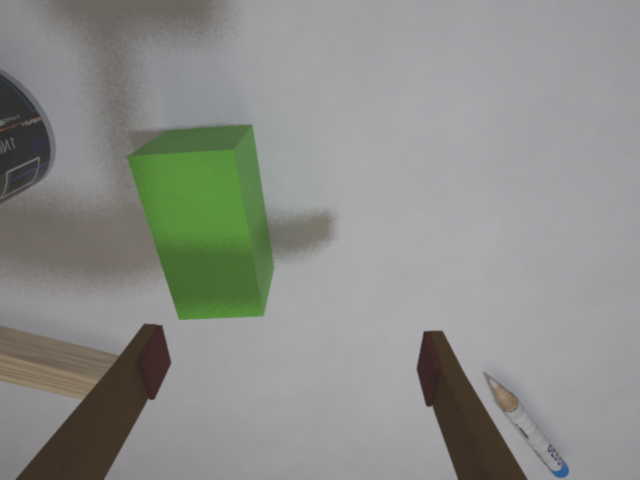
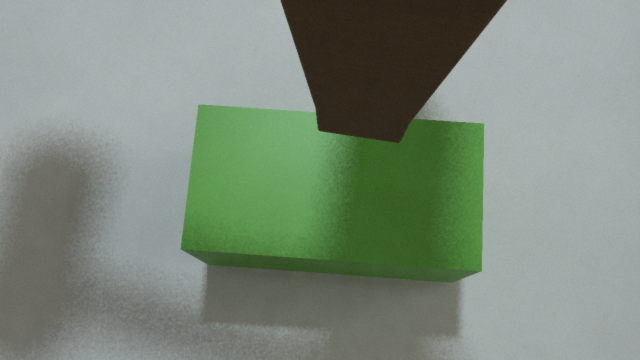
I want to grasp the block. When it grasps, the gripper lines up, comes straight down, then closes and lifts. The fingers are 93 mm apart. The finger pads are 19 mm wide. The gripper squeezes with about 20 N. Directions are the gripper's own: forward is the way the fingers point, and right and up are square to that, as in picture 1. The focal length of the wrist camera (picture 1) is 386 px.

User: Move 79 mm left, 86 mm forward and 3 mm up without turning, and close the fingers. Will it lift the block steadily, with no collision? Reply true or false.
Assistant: false
